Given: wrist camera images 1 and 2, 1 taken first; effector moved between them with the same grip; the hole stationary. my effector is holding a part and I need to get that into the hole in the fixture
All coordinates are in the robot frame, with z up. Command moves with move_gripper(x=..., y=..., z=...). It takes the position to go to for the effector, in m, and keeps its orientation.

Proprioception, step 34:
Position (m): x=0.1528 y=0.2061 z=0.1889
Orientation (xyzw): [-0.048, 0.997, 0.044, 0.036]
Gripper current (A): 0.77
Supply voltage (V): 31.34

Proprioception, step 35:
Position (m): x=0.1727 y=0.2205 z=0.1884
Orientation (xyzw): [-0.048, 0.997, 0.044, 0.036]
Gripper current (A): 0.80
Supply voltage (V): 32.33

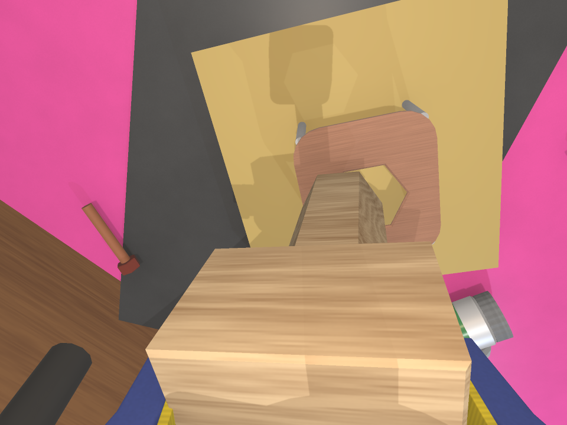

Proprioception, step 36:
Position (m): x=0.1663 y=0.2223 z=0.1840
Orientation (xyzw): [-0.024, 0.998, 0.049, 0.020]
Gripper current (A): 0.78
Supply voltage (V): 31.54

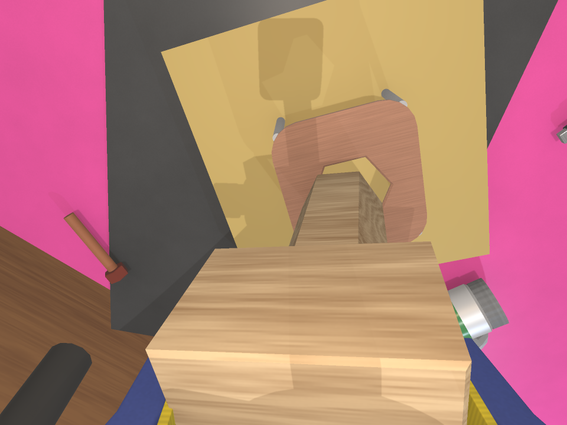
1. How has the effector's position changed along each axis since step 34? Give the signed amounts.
x=0.0135 y=0.0162 z=-0.0049
